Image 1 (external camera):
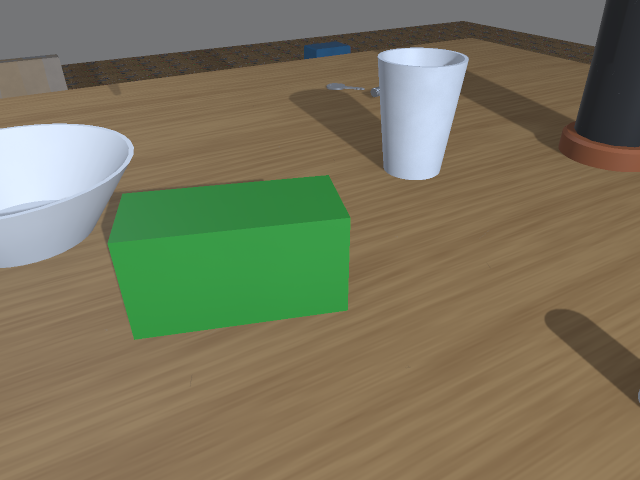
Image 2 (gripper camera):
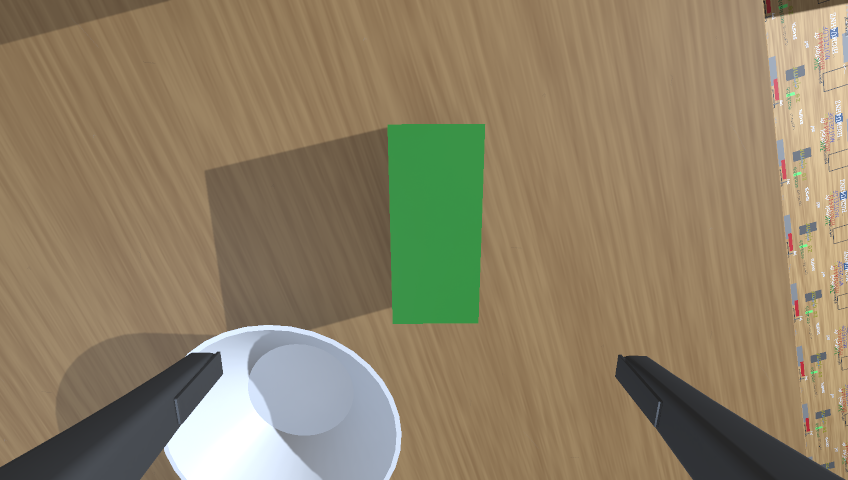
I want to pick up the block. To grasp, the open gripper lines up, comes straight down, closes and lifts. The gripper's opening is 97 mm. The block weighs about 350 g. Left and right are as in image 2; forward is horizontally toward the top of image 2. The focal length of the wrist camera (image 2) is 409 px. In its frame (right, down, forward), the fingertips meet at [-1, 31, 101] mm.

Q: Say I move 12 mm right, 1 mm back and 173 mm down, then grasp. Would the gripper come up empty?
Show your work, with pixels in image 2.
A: Open fingertips: [365, 217] and [513, 219]
Their height above the table: 31 mm
Way in: clear.
The fingers overlap it by 31 mm from their tips.
Width at the pads: 53 mm
Once gripped, the pads press on it head-on.
Weight: about 350 g
Center of mass: [434, 219], 2 mm horizontally from the middle of where it's gripped
The pads can hold that.
Answer: No
